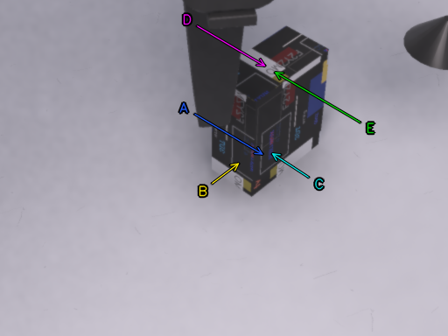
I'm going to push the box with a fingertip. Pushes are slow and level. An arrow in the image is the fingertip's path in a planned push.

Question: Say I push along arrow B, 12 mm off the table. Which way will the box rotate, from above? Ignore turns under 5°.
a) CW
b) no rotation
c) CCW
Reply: b
